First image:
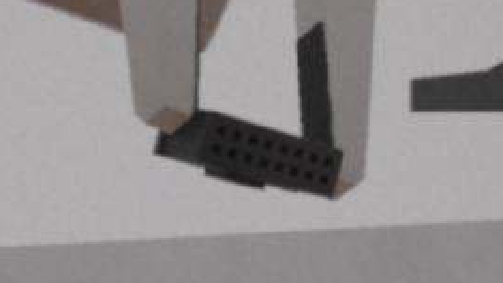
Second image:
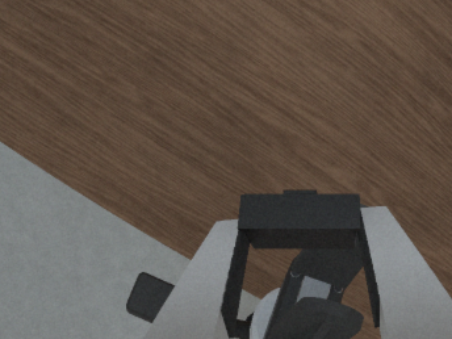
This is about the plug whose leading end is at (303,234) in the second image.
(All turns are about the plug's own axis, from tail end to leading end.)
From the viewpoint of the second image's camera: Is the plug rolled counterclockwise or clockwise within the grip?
clockwise
